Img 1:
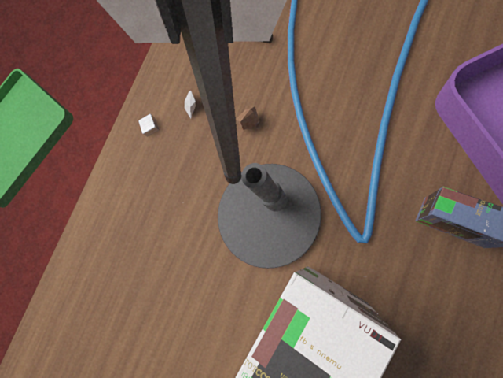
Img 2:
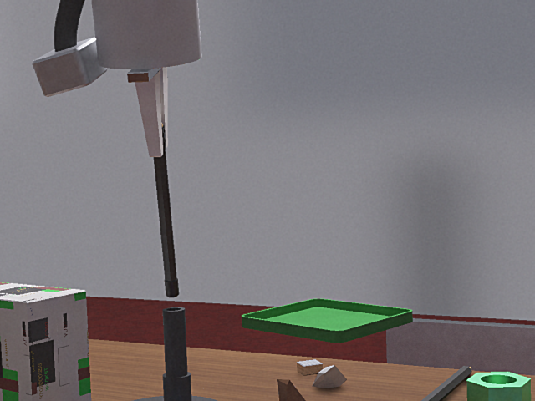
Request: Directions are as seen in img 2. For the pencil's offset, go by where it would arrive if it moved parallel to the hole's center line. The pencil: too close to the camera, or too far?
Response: Too far

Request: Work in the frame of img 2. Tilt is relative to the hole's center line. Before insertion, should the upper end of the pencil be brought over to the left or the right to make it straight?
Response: right

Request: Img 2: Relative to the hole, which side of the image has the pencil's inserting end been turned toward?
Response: Right

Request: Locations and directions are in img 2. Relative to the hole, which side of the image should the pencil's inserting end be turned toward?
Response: Left

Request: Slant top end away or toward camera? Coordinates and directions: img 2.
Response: away

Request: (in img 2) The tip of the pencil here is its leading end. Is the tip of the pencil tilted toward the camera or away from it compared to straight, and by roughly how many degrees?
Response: Away from the camera, 15°
